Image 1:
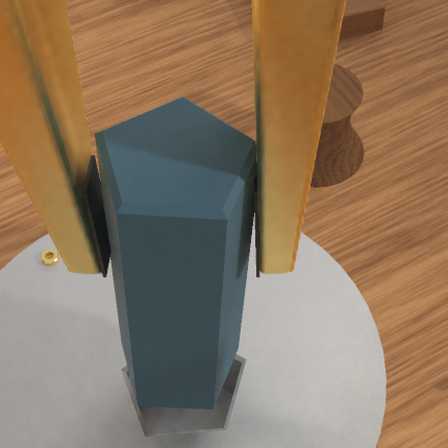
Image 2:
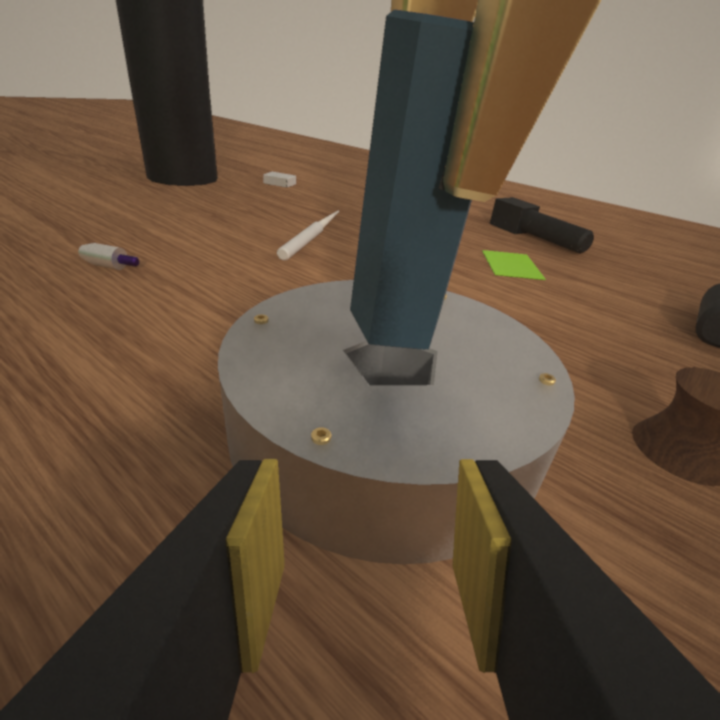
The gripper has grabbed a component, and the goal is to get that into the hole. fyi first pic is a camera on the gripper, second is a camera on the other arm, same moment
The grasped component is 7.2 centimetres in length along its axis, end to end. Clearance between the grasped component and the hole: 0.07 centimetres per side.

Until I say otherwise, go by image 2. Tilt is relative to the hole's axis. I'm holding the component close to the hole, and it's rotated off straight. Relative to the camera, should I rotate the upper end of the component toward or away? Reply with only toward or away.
away
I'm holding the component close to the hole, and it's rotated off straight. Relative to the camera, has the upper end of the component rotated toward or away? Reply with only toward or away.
toward
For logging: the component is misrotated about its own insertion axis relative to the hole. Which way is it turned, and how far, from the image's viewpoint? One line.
clockwise 5.2 degrees
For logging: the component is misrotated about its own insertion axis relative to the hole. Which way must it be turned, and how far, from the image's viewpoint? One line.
counterclockwise 5.2 degrees
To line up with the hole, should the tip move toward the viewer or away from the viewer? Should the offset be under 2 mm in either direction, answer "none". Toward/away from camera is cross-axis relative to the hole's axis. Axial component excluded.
none
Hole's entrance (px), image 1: [184, 382]
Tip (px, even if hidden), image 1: [179, 364]
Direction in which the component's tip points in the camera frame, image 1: [-0.10, 0.55, 0.83]
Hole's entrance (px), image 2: [393, 359]
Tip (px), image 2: [395, 326]
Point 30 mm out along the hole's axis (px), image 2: [406, 268]
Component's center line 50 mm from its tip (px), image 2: [432, 142]
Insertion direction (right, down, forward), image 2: [-0.09, 0.82, 0.56]
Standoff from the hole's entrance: 12.1 mm
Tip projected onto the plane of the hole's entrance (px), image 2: [390, 359]
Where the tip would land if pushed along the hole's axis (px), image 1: [184, 386]
